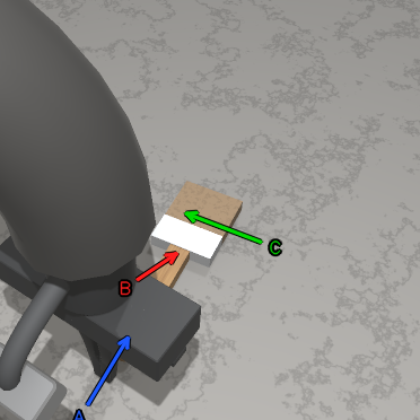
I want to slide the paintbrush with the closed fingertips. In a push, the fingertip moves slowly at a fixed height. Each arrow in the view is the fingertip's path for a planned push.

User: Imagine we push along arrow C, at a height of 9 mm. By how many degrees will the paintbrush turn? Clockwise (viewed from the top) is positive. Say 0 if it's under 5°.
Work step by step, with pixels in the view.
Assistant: The push goes from [260, 241] to [186, 213].
In the view, it goes mostly left.
The center of mass is at [181, 249].
The push's line passes above the center of mass.
Pushing left, above the center of mass, turns it counterclockwise.
Answer: -24
